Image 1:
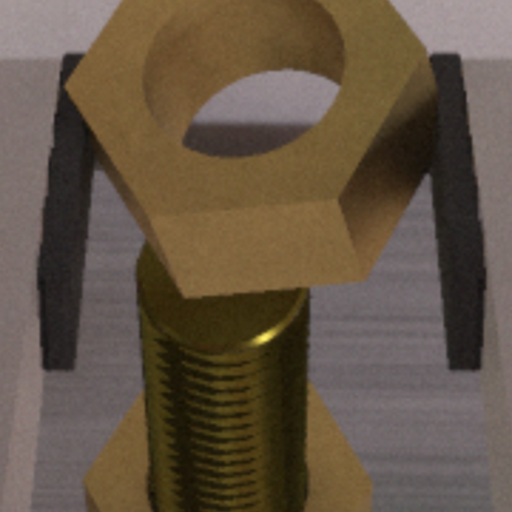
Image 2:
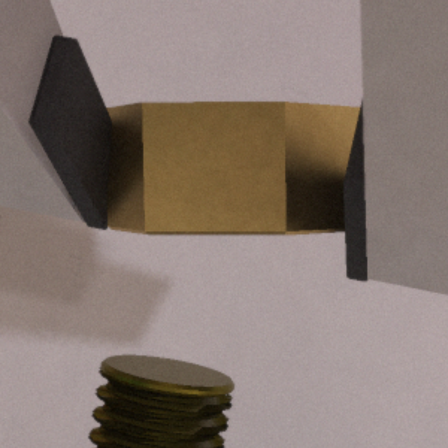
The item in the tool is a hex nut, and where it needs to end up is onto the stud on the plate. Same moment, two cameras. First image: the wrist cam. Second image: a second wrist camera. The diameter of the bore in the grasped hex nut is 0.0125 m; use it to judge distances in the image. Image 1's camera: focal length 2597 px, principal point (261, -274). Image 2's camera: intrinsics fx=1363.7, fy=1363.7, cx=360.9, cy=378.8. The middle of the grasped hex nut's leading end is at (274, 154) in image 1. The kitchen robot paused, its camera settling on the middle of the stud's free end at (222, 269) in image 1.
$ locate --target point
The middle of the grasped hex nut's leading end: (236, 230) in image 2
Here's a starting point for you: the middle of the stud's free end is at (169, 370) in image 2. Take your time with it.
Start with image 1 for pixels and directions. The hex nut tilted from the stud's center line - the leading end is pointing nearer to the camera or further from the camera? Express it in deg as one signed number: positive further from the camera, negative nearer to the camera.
-1
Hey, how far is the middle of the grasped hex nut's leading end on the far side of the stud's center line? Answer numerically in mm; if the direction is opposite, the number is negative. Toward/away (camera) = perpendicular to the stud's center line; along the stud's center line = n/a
1.2
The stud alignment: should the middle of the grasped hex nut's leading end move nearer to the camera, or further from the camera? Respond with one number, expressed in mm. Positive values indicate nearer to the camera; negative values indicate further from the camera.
1.2
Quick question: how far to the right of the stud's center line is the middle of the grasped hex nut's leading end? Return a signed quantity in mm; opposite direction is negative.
3.4
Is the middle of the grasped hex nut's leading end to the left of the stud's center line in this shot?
no
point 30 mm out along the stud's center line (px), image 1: (216, 20)
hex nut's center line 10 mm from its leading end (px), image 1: (244, 69)
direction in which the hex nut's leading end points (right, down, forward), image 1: [0.19, 0.64, 0.75]
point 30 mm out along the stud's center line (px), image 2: (229, 15)
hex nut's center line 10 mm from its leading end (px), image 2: (234, 110)
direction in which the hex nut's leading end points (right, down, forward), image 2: [0.00, 0.99, 0.15]
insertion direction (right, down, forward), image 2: [-0.19, 0.97, 0.17]
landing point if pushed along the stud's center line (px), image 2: (210, 375)
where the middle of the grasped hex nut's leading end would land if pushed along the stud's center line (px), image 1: (274, 252)
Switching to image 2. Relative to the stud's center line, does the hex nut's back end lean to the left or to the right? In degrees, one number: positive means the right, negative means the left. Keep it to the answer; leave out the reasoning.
-11
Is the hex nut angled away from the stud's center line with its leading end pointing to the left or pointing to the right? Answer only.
right
